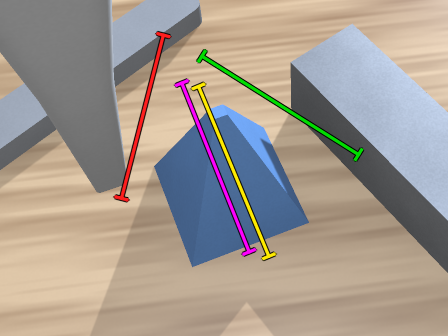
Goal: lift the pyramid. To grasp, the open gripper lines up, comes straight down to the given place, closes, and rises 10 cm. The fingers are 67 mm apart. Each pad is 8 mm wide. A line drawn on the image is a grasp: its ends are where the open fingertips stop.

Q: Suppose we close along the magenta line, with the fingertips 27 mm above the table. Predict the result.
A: It's held firmly, and lifts cleanly.
